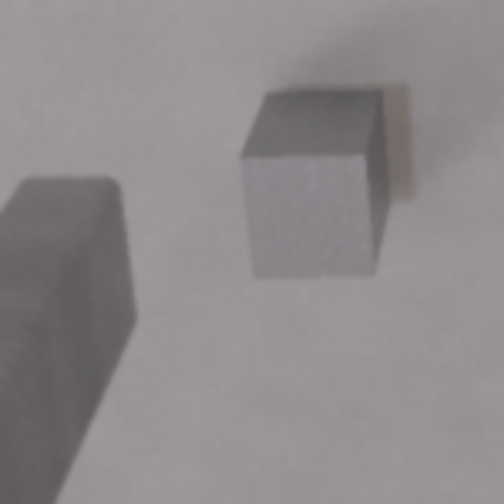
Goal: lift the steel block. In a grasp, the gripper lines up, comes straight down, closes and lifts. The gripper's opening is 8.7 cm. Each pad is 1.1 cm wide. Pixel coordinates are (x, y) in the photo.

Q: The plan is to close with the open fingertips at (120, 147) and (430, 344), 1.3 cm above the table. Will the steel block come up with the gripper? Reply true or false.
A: false
